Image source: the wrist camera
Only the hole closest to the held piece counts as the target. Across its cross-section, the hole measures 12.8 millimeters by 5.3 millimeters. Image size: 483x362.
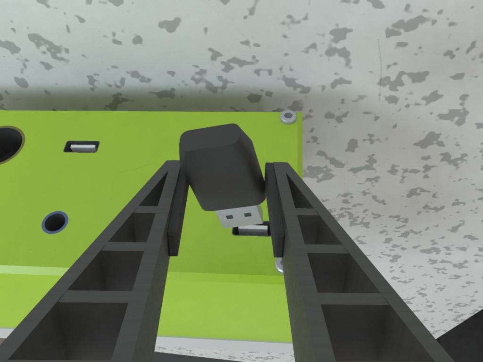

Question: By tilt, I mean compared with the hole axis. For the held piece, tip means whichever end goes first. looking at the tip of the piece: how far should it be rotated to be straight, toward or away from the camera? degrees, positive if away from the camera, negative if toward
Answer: +2°

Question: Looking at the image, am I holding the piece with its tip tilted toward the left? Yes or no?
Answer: No

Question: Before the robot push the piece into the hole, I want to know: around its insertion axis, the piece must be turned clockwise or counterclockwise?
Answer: Clockwise

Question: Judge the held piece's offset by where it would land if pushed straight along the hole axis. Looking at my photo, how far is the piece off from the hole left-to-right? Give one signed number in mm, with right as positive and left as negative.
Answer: -2.7 mm

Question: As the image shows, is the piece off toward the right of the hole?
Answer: No

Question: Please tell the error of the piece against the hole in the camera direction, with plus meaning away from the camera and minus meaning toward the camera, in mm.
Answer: -5.9 mm

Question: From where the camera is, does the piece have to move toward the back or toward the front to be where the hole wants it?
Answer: back
